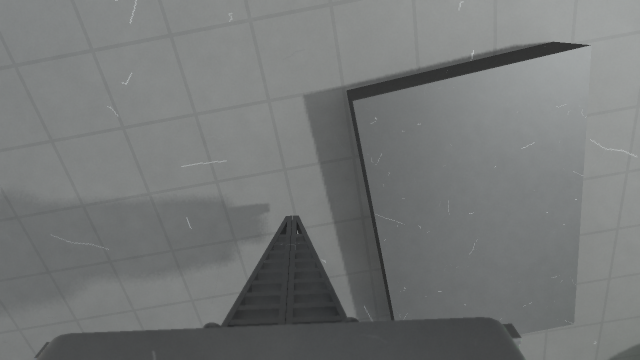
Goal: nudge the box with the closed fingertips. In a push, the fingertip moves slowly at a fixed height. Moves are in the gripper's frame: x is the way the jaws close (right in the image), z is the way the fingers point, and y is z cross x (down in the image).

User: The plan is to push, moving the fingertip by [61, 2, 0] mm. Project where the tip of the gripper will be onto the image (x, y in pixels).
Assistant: [426, 218]

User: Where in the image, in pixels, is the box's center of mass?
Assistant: [469, 216]

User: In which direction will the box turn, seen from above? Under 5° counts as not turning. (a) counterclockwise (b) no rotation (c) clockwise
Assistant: b
